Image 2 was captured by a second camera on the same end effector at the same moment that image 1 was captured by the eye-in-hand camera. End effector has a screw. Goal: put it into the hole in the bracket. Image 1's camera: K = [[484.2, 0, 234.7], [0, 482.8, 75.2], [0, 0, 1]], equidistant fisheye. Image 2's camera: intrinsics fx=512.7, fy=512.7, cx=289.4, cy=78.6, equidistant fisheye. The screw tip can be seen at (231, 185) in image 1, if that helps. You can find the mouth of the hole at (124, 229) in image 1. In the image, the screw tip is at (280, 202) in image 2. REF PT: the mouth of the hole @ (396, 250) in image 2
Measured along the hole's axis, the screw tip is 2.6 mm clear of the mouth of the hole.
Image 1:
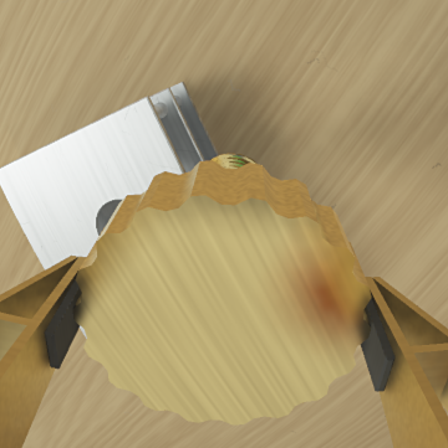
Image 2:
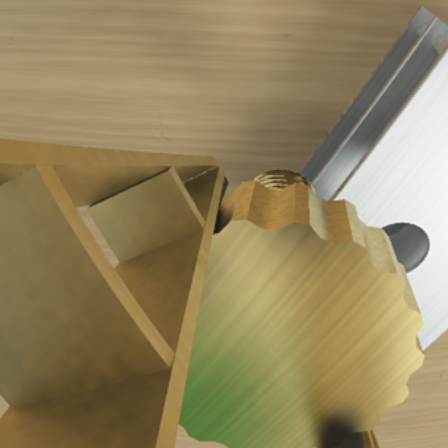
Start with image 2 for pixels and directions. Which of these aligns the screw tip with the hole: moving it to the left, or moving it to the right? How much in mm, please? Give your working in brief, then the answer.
Leading end at (280, 202), hole at (396, 250)
Gap along the axis ≈ 2.6 mm
Pushed straight in, it lands at (280, 197)
Its miss has a component of 102.5 px to the left
Scale that way ≈ 3.61 px/mm
Offset = 102.5 / 3.61 = 28.4 mm
Final answer: Right, 28.4 mm
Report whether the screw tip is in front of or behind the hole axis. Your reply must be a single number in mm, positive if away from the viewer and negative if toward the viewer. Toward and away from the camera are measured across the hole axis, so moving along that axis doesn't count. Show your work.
Image 2: leading end at (280, 202), hole at (396, 250)
Image 1: leading end at (231, 185), hole at (124, 229)
Let g be the gap along the axis, d the offset away from image 2's camera, and s the offset to the right in image 2
s ≈ -28.4 mm
In image 2 it looks -21.5 mm out along the axis: 0.65 g + 0.76 d + 0.11 s = -21.5
In image 1 it looks 12.2 mm across the axis (right is positive): -0.91 d + 0.42 s = 12.2
Solving: g = 2.7 mm, d = -26.5 mm
Final answer: -26.5
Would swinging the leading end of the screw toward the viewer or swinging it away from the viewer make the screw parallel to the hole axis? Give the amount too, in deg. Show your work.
Leading end at (280, 202)
50 mm back along its center line: (270, 311)
If it were straight, that would be at (286, 346)
The difference has a component of 34.4 px toward the viewer
At about 3.86 px/mm, that's 34.4 / 3.86 = 8.9 mm
Its rear end leans asin(8.9 / 50) = 10° that way, so its leading end points away from the viewer
Final answer: Toward, 10°
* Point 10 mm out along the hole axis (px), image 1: (111, 242)
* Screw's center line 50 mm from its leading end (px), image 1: (224, 286)
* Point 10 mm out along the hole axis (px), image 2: (403, 272)
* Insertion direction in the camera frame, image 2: [-0.03, -0.32, 0.95]
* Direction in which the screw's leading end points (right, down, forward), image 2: [0.02, -0.15, 0.99]
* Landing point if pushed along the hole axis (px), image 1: (233, 182)
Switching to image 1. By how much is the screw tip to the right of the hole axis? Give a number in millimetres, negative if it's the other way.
34.2
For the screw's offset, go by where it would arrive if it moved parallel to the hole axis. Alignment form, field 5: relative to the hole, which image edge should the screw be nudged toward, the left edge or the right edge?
Left edge
